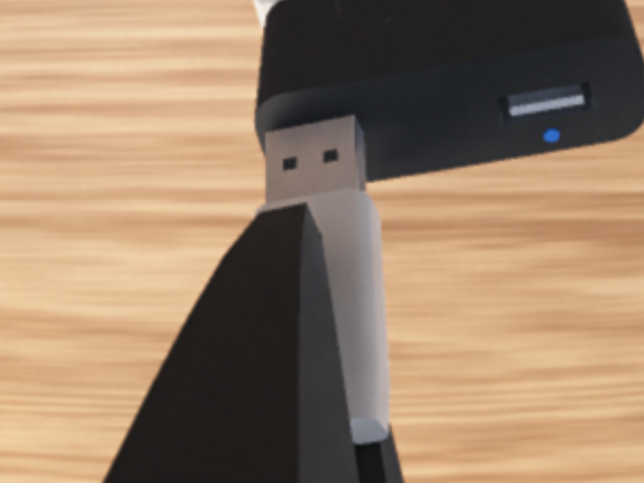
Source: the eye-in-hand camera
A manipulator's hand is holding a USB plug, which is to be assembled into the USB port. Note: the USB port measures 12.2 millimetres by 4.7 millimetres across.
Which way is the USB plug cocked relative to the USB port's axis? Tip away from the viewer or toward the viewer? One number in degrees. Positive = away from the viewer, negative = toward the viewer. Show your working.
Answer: If it were straight, the USB plug would be seen about 40° from end-on
It's seen about 55° from end-on
Its tail end leans 55 - 40 = 15° away from the viewer, so its tip points toward the viewer
Final answer: -15
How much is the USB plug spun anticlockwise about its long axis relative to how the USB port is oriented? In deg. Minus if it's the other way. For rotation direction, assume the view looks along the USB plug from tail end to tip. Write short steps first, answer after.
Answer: Across its tip, its midline runs from (270, 140) to (359, 123)
Matched to the USB port, that would run from (269, 139) to (360, 125)
So it's rolled about 4° anticlockwise
Final answer: +4
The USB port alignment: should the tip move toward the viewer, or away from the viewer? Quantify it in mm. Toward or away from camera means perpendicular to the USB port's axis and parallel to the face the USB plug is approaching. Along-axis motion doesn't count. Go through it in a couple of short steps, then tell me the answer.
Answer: Tip at (314, 132), USB port at (546, 103)
Gap along the axis ≈ 0.9 mm
Pushed straight in, it lands at (314, 127)
Its miss has a component of 5.0 px away from the viewer
Scale that way ≈ 6.07 px/mm
Offset = 5.0 / 6.07 = 0.8 mm
Final answer: Toward, 0.8 mm
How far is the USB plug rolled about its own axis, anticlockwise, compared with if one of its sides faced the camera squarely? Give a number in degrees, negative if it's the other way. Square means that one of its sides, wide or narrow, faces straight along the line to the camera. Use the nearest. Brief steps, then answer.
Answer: Across its tip, its midline runs from (270, 140) to (359, 123)
Square to the camera, that would run from (267, 133) to (361, 130)
So it's rolled about 16° anticlockwise
Final answer: +16
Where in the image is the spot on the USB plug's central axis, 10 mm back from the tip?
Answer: (316, 198)
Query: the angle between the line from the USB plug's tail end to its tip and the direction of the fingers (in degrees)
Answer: 15 degrees
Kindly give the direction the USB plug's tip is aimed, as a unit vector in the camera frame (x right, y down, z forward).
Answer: [-0.03, -0.78, 0.62]
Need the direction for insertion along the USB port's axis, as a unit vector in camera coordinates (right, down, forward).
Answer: [0.01, -0.59, 0.81]
